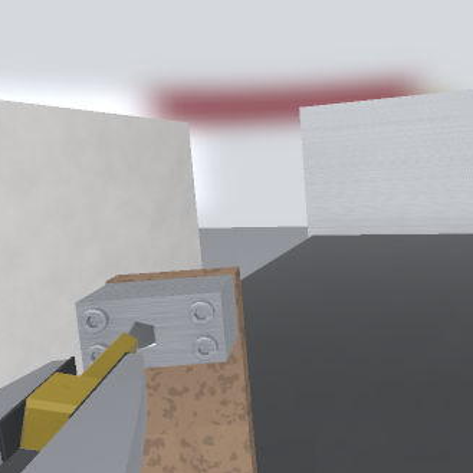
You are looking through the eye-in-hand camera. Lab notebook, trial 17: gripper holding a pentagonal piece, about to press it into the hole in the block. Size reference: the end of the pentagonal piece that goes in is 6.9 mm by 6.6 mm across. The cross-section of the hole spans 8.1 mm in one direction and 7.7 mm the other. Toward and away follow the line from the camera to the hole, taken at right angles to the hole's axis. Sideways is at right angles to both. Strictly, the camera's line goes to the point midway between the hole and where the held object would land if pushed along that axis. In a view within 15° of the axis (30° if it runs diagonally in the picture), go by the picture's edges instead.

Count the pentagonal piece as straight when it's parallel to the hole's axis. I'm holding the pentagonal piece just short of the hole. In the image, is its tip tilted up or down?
Up
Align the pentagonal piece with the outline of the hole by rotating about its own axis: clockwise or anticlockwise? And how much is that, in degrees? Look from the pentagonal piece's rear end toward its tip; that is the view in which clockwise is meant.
Anticlockwise, 15°
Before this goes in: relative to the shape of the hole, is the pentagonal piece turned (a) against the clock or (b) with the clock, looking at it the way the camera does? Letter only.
b
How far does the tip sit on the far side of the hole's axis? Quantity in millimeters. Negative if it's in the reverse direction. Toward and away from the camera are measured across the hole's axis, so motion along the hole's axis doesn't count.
+1
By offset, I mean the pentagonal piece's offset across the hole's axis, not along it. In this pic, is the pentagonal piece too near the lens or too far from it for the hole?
Too far
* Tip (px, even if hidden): (126, 344)
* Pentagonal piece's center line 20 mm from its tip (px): (88, 386)
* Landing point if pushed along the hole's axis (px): (134, 336)
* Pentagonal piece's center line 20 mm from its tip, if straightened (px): (85, 384)
